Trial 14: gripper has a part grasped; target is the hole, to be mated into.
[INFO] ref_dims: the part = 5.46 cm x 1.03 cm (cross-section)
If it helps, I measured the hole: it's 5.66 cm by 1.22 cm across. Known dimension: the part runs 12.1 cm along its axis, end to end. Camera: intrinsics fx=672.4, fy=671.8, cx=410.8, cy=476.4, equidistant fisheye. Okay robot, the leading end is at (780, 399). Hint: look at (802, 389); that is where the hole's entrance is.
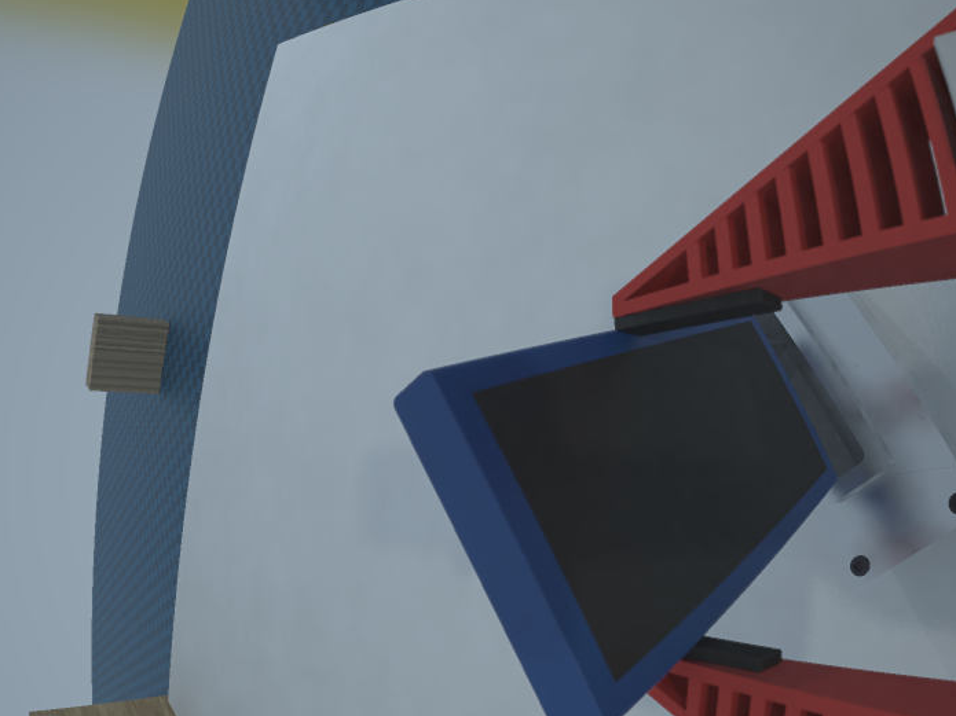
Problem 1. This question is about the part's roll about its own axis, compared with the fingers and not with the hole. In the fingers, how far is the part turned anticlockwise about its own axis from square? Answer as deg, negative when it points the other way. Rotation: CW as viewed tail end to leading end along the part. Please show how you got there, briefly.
Across its leading end, its midline runs from (733, 312) to (823, 487)
Square in the fingers, that would run from (765, 299) to (790, 494)
So it's rolled about 22° anticlockwise
=> 22
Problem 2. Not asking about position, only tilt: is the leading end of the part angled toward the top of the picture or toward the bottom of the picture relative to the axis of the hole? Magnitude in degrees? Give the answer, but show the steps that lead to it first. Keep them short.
Leading end at (780, 399)
50 mm back along its center line: (712, 440)
If it were straight, that would be at (701, 377)
The difference has a component of 57.0 px toward the bottom of the picture
At about 4.66 px/mm, that's 57.0 / 4.66 = 12.2 mm
Its tail end leans asin(12.2 / 50) = 14° that way, so its leading end points toward the top of the picture
=> up, 14 degrees
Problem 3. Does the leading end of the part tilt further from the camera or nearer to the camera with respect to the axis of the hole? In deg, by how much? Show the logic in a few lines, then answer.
Leading end at (780, 399)
50 mm back along its center line: (712, 440)
If it were straight, that would be at (701, 377)
The difference has a component of 23.6 px nearer to the camera
At about 4.11 px/mm, that's 23.6 / 4.11 = 5.7 mm
Its tail end leans asin(5.7 / 50) = 7° that way, so its leading end points further from the camera
=> further, 7 degrees
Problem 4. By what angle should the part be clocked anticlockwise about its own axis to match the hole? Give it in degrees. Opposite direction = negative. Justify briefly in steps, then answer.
Across its leading end, its midline runs from (733, 312) to (823, 487)
Matched to the hole, that would run from (721, 321) to (836, 480)
So it's rolled about 9° clockwise
=> 9
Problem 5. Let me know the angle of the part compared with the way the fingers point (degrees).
82 degrees
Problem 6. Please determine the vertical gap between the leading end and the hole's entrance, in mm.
19.7 mm
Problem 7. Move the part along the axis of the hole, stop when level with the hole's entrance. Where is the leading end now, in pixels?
(802, 405)
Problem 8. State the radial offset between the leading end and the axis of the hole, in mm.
4.9 mm
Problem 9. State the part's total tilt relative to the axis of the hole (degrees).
16 degrees
